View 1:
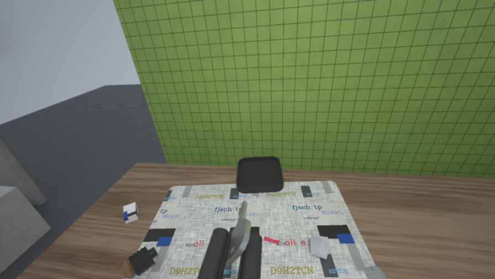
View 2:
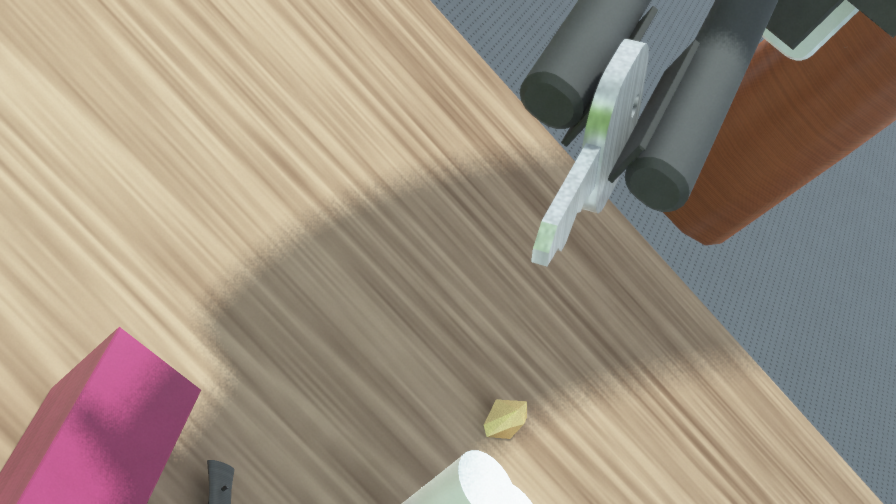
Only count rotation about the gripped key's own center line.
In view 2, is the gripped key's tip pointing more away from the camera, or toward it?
toward
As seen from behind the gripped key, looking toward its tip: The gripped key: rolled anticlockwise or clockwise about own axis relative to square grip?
clockwise
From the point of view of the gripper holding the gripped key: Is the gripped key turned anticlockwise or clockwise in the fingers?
clockwise
